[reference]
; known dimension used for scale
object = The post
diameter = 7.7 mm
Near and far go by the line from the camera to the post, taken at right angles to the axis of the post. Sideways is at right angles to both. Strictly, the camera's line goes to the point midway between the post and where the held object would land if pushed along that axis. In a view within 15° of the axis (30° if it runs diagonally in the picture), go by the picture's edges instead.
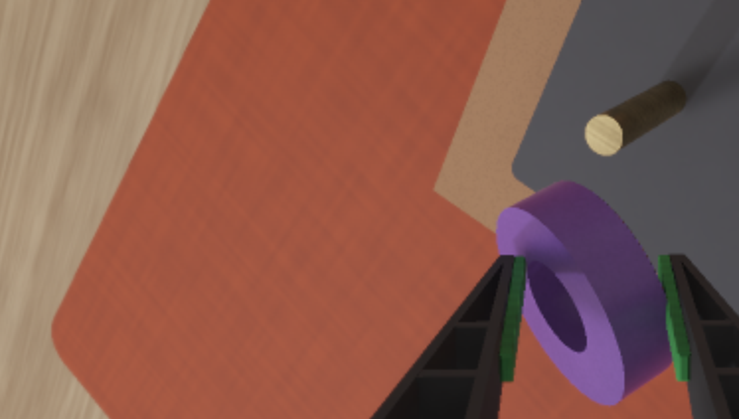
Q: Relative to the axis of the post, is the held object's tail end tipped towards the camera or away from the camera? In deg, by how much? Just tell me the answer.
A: Away, 33°
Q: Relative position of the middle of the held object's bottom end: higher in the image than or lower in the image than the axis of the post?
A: Lower
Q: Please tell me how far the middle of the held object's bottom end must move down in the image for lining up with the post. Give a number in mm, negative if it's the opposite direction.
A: -21
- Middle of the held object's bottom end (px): (606, 276)
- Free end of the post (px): (603, 135)
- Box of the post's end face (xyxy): [585, 115, 622, 155]
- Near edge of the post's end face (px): (618, 124)
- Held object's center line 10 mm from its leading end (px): (560, 303)
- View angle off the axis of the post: 30°
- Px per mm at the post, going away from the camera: 4.7
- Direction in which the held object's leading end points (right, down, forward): [0.80, -0.40, 0.45]
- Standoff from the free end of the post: 12 mm
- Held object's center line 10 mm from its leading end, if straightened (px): (581, 298)
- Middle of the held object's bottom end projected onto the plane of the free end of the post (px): (633, 252)
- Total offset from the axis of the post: 23 mm
